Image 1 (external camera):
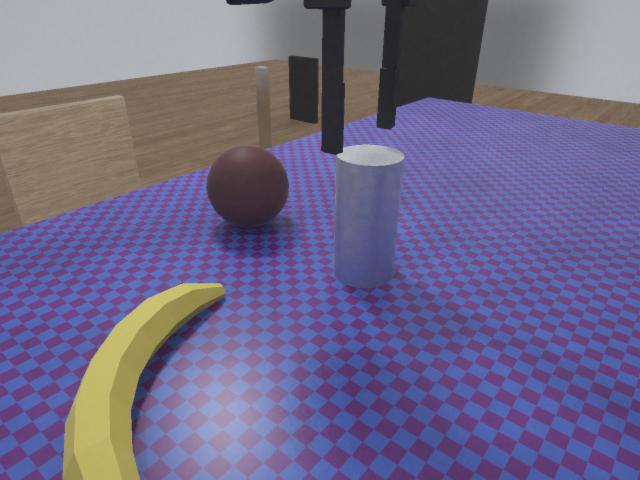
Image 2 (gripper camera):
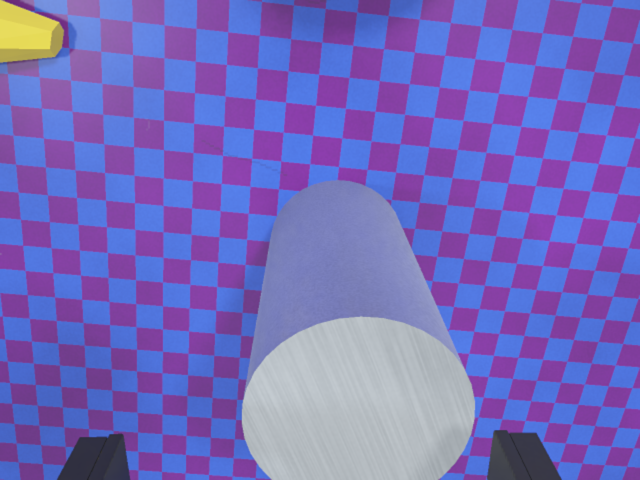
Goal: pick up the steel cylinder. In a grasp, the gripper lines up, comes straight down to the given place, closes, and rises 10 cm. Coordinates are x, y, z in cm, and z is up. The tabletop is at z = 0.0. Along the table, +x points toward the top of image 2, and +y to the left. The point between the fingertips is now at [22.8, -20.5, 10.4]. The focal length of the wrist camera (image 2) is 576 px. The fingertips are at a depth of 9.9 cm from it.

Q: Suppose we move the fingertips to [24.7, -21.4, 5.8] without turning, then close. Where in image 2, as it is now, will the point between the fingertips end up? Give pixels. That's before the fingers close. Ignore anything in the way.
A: [347, 250]

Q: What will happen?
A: It slips out as the fingers close.
